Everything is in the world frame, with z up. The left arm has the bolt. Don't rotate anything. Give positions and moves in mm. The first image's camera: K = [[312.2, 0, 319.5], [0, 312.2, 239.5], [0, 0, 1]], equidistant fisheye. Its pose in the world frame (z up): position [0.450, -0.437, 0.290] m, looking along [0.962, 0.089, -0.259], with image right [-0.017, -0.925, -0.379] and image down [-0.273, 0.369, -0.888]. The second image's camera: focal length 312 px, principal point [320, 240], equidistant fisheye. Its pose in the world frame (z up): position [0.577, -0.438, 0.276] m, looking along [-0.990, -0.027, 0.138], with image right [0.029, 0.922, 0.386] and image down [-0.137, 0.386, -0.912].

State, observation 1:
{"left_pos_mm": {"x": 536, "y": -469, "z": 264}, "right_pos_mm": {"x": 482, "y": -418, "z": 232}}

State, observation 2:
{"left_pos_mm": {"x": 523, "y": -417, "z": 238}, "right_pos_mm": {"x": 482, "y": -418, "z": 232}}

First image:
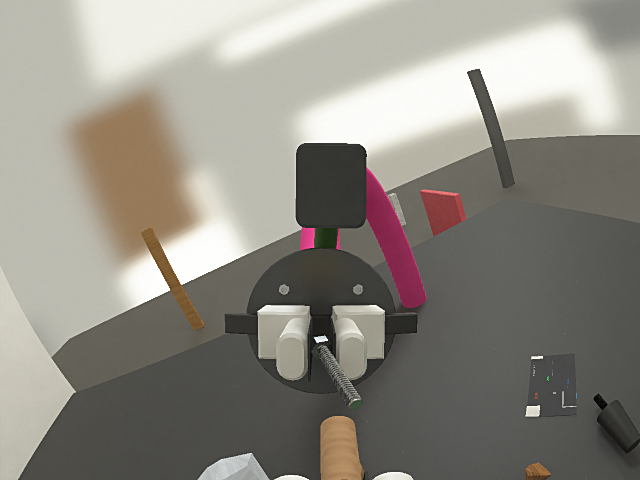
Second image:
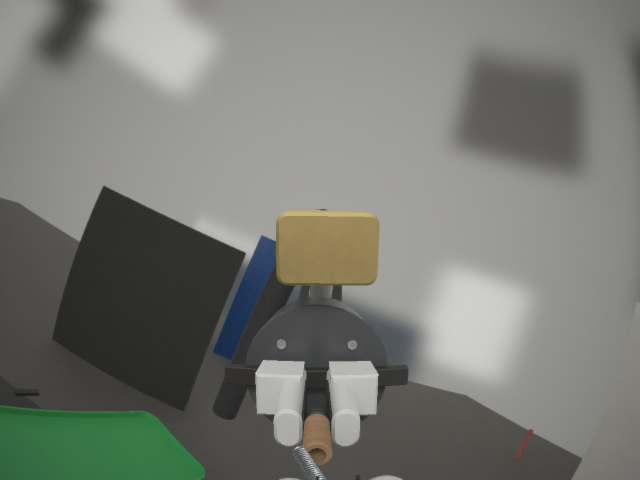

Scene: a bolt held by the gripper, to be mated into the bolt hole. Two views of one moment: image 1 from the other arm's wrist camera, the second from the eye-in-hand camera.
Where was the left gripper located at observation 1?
{"x": 536, "y": -469, "z": 264}
